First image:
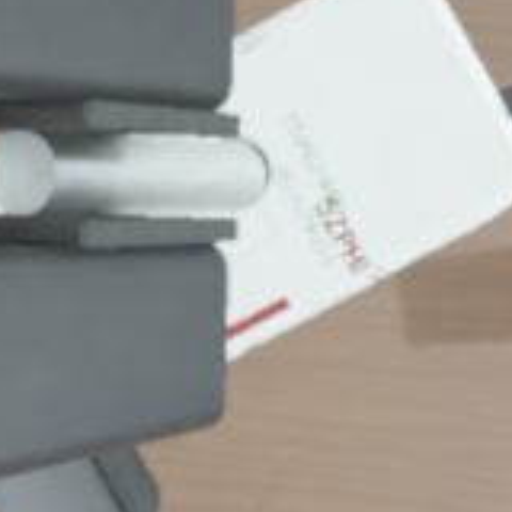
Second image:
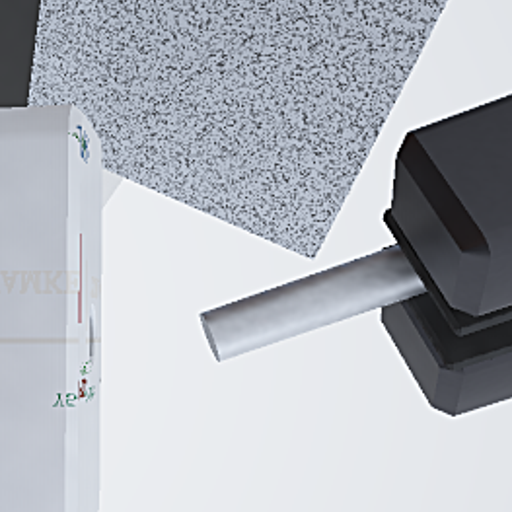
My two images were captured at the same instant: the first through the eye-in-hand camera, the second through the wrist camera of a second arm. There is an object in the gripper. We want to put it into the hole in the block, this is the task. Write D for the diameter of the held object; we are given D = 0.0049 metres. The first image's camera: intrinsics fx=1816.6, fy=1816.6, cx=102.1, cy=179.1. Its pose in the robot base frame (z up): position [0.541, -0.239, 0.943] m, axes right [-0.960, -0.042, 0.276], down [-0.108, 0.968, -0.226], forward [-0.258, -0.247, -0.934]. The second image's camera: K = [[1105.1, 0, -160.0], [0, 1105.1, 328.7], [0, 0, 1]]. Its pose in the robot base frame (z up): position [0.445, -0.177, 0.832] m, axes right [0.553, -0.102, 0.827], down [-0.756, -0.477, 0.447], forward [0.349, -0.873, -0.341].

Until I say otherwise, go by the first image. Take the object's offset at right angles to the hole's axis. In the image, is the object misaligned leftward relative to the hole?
No
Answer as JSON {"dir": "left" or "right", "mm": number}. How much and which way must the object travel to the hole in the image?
{"dir": "left", "mm": 0.9}
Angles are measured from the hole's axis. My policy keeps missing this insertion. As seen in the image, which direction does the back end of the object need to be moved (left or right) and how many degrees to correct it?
Right, 22 degrees
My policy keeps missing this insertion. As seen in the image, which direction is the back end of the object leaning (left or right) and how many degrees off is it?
Left, 22 degrees
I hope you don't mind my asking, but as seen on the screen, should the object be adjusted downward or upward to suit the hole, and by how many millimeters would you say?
Upward, 1.2 mm
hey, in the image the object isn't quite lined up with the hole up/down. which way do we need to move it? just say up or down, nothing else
up
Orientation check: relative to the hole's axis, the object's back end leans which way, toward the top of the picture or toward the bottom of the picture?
down
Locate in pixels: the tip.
x=234, y=177
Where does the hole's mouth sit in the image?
x=233, y=171
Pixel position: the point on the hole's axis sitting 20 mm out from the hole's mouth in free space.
x=210, y=149
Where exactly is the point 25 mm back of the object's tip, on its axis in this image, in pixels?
x=47, y=173
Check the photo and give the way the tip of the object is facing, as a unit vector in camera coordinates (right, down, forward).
[0.50, 0.01, 0.87]
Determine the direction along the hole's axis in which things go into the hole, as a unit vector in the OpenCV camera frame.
[0.15, 0.07, 0.99]
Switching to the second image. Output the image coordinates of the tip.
x=209, y=337
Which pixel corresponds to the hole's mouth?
x=92, y=334
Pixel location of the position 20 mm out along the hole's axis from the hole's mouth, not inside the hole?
x=314, y=336
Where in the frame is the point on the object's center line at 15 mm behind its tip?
x=371, y=281
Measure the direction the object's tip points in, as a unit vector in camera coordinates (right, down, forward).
[-0.92, 0.34, 0.18]
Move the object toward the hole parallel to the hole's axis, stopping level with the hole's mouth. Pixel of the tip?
x=90, y=336
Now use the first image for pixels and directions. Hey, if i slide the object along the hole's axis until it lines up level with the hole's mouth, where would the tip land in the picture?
x=245, y=187
